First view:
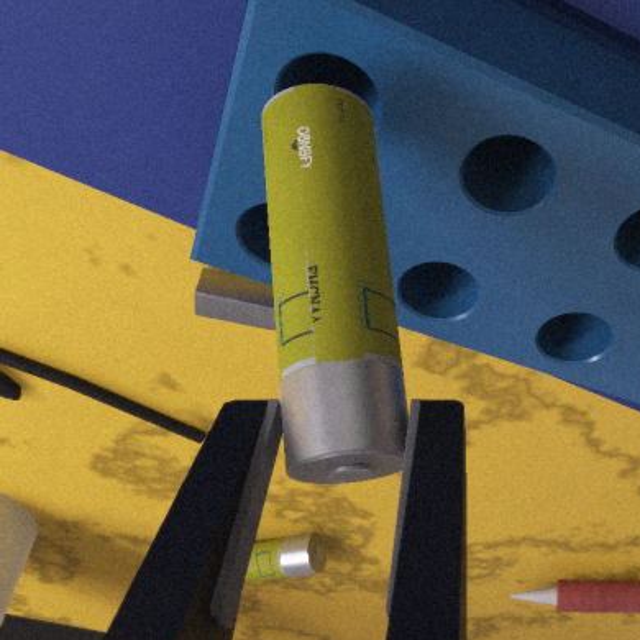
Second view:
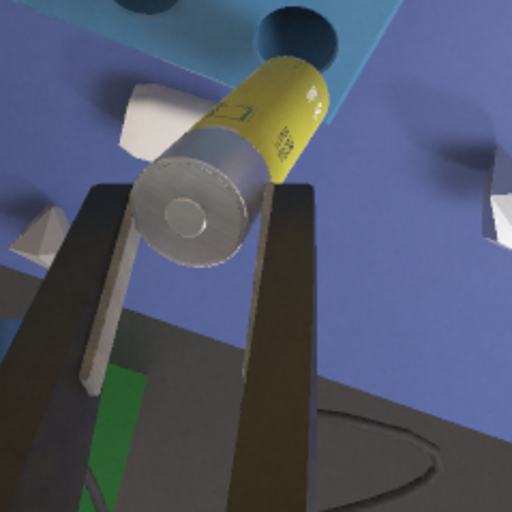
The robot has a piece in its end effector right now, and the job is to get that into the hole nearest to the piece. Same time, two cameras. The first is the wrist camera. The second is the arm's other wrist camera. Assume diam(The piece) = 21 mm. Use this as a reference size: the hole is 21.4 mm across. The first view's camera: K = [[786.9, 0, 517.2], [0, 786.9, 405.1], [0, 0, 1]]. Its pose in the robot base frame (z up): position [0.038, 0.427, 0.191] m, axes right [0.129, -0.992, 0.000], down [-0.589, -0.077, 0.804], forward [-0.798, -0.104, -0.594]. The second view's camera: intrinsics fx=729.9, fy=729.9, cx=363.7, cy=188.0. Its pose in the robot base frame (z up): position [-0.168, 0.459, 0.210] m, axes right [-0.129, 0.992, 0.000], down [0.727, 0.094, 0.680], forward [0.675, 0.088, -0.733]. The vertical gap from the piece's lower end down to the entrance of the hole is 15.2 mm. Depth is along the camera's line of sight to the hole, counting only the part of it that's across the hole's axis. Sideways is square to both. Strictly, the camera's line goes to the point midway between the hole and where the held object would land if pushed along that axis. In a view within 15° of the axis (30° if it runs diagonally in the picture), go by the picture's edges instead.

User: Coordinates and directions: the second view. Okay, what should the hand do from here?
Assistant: Tilt the piece's back end 12 deg right and 17 deg to the far side, pivoting on its tip. Shift the piece 6.2 mm to the near side. Then slide it straight in.
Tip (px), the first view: (318, 120)
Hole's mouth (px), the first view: (329, 103)
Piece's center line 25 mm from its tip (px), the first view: (328, 233)
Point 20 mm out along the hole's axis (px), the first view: (315, 162)
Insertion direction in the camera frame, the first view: [0.00, -0.80, 0.59]
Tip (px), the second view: (289, 96)
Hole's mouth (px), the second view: (295, 43)
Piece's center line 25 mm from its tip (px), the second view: (261, 128)
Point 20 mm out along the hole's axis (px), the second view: (290, 87)
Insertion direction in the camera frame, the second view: [0.00, -0.68, 0.73]
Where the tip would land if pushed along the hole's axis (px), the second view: (293, 63)
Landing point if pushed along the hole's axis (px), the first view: (329, 76)
